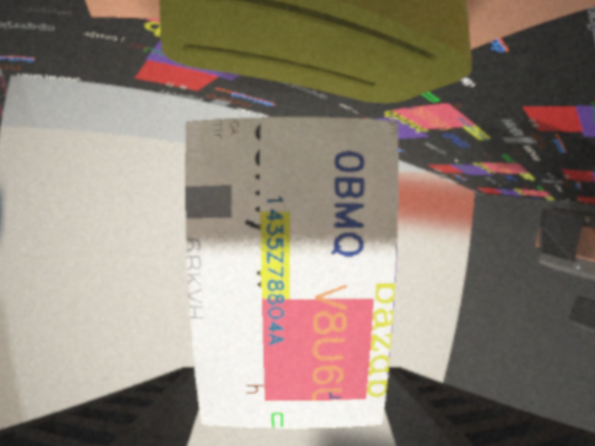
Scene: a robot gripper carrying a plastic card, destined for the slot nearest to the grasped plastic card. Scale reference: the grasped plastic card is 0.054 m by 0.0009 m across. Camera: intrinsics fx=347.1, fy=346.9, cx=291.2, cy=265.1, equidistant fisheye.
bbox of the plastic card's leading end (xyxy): [191, 120, 392, 121]
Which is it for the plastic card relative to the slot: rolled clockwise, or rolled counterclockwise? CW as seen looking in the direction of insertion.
counterclockwise
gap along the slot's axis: 18 mm
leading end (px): (291, 117)
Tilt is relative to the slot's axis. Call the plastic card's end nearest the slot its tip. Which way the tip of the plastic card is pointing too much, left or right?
It points too much to the left.
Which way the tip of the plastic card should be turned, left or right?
It should be turned to the right.
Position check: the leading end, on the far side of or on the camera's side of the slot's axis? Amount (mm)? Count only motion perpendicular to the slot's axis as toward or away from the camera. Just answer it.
camera's side, 6 mm
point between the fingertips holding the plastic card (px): (291, 387)
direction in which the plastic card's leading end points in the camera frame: [0.00, -0.99, -0.16]
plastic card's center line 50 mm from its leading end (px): (291, 313)
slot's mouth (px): (287, 63)
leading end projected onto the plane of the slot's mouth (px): (298, 54)
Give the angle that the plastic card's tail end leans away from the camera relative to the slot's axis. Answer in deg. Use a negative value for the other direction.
1
